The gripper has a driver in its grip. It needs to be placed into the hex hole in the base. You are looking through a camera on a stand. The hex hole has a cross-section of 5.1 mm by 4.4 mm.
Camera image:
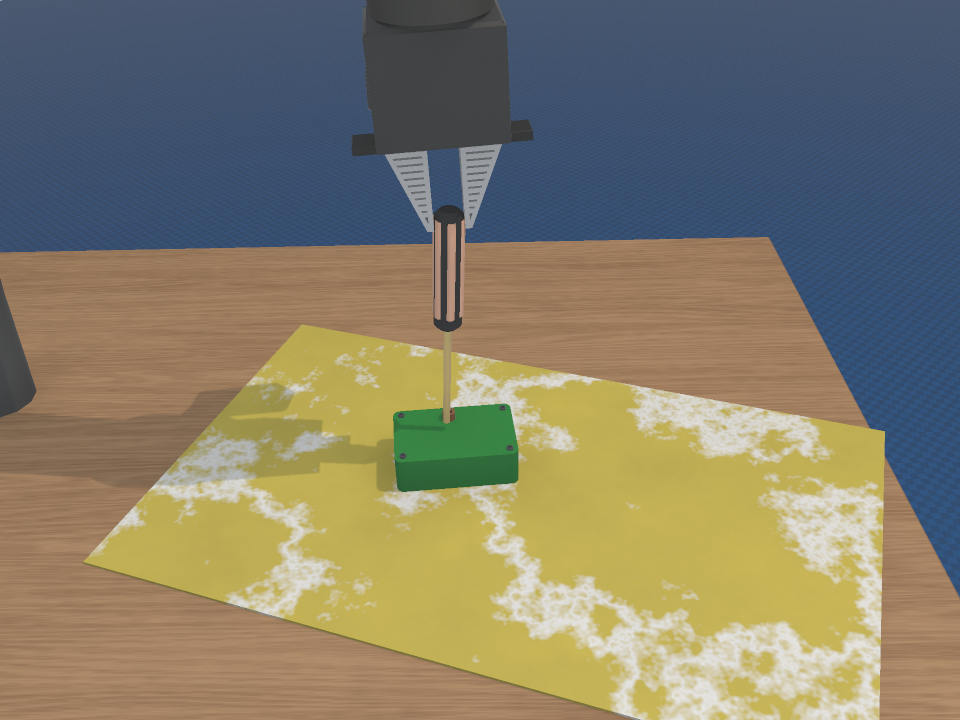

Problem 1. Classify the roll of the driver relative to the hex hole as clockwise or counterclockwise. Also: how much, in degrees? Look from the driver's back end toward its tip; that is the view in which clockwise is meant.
Can't tell exactly from this view: probably between 37° clockwise and 16° counterclockwise. A closer look or another angle would help.
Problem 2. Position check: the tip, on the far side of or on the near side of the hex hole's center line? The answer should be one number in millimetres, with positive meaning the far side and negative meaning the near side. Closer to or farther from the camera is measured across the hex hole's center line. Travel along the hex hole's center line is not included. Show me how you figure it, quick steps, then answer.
Tip at (446, 421), hex hole at (448, 411)
Gap along the axis ≈ 0.2 mm
Pushed straight in, it lands at (446, 422)
Its miss has a component of 10.7 px to the near side
Scale that way ≈ 0.92 px/mm
Offset = 10.7 / 0.92 = 11.6 mm
Answer: -11.6
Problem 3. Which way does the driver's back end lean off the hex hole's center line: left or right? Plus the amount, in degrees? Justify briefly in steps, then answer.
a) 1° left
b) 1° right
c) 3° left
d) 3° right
Tip at (446, 421)
50 mm back along its center line: (447, 359)
If it were straight, that would be at (443, 360)
The difference has a component of 4.0 px right
At about 1.58 px/mm, that's 4.0 / 1.58 = 2.5 mm
Its back end leans asin(2.5 / 50) = 3° that way, so its tip points left
Answer: d
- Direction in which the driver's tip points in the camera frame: [-0.03, 0.82, 0.56]
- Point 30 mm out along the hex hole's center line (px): (446, 375)
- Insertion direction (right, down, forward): [0.02, 0.82, 0.57]
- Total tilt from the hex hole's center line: 3°
